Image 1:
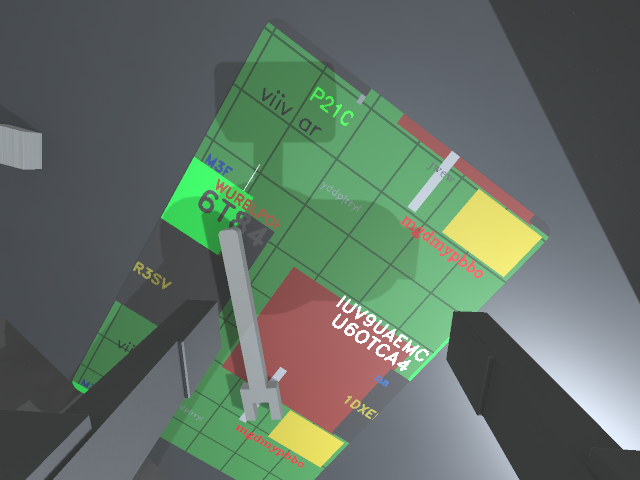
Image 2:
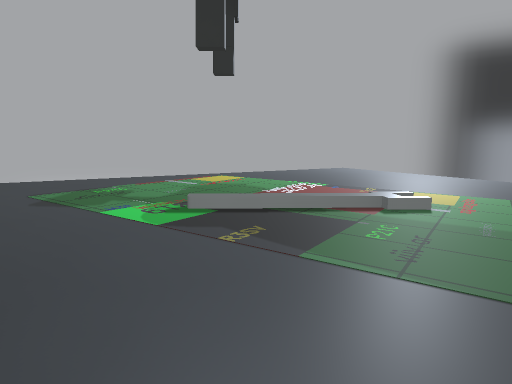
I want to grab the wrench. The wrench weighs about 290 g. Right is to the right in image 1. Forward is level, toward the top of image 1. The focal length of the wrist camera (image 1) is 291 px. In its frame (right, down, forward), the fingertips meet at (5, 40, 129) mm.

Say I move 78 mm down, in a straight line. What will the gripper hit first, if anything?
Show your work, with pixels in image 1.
Path of the gripper's tip: (332, 330) to (334, 268)
Height above the table: 132 mm to 54 mm
Nothing is in the way.
Answer: Nothing

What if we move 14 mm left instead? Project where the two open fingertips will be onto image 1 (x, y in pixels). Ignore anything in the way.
(189, 323) and (416, 334)

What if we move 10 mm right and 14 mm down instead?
(249, 310) and (458, 319)

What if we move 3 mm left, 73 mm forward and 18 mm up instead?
(171, 157) and (487, 162)

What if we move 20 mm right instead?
(263, 326) and (496, 337)
